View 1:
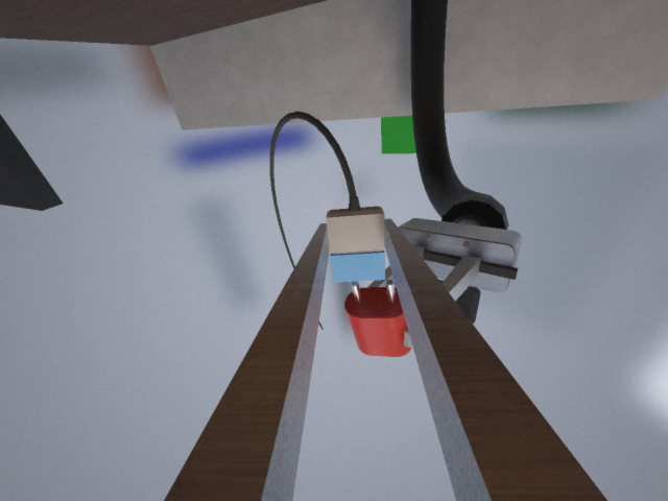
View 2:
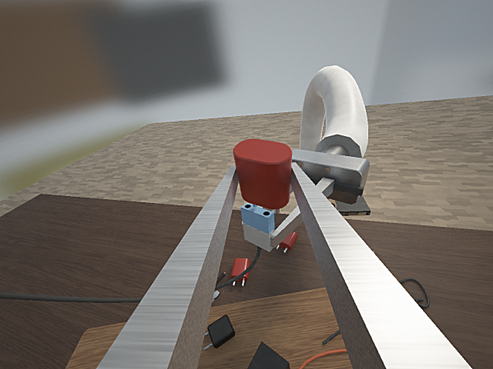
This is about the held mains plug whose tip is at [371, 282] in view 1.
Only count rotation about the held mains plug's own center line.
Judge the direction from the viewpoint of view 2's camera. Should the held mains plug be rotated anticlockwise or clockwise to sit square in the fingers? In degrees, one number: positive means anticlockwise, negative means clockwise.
24.9
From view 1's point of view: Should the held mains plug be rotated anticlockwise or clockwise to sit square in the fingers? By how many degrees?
24.9° clockwise
